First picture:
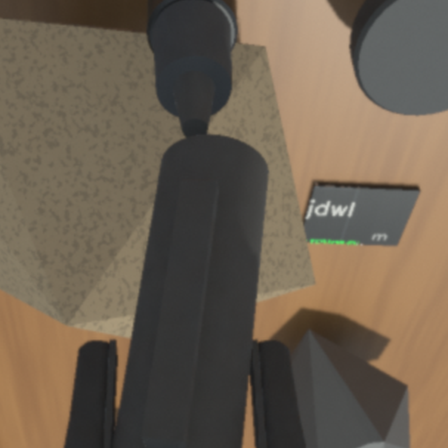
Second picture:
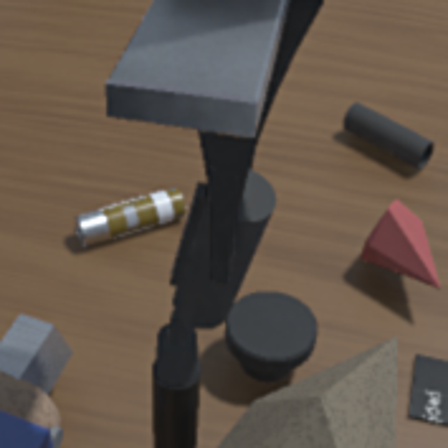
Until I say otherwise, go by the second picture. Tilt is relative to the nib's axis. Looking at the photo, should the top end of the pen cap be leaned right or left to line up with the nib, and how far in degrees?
Left, 9°
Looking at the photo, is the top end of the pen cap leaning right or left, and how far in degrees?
Right, 9°
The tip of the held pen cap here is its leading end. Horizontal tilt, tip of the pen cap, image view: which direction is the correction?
Right
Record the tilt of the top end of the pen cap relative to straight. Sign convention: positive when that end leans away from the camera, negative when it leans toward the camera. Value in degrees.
-10°
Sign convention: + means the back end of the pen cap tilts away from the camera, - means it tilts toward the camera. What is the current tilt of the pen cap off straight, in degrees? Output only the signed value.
-10
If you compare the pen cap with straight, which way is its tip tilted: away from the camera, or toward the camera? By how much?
Away from the camera, 10 degrees
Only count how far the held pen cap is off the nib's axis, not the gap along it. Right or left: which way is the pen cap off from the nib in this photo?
It's off to the right.
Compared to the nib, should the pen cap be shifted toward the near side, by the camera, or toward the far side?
Toward the near side, 2 mm.
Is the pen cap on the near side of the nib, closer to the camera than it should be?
No
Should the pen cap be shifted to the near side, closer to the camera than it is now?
Yes
